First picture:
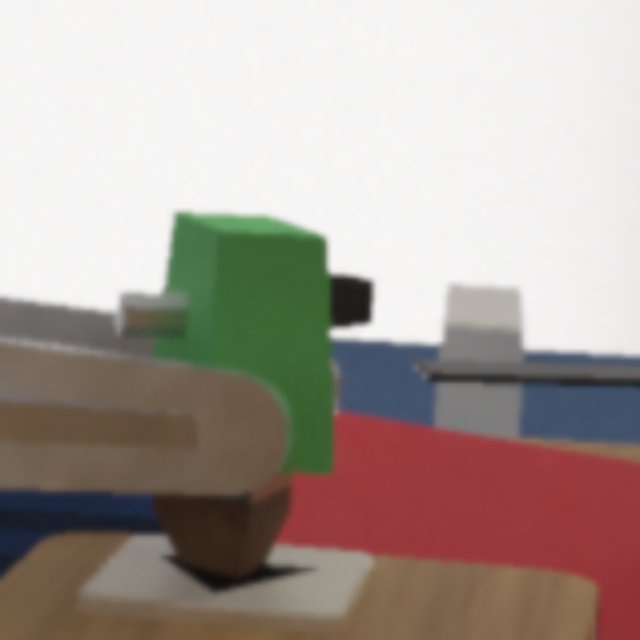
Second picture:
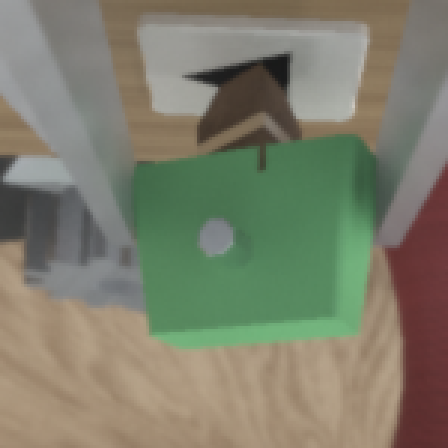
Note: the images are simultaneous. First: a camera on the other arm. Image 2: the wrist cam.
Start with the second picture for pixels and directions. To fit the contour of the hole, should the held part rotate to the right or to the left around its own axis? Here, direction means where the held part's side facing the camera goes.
Right
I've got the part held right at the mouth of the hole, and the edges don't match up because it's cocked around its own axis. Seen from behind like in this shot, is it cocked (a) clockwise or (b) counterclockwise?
b
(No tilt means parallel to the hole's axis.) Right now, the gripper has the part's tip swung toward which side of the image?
Left
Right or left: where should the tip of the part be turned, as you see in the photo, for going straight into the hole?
right
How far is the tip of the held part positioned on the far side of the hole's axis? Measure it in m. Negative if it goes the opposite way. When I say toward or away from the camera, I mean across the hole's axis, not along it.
-0.0004
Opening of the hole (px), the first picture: [231, 572]
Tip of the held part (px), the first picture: [227, 568]
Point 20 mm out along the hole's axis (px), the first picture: [241, 364]
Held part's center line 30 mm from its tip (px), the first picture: [246, 252]
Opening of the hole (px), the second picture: [252, 79]
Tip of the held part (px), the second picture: [254, 80]
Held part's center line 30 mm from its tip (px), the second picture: [254, 312]
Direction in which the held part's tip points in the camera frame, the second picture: [0.00, -0.98, 0.19]
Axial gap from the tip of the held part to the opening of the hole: 0.0003 m
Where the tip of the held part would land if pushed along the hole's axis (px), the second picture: [254, 78]
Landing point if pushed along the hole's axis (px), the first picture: [227, 571]
